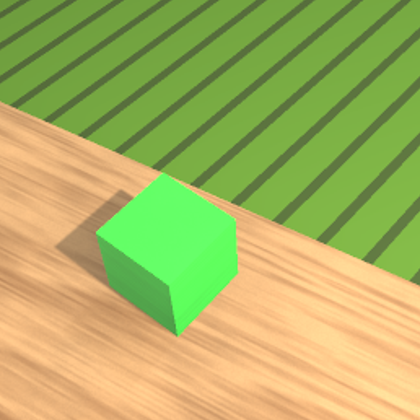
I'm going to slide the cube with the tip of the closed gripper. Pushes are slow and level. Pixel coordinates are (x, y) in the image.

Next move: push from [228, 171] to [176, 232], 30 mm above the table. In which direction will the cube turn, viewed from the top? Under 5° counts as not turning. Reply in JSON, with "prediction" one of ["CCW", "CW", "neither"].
{"prediction": "neither"}
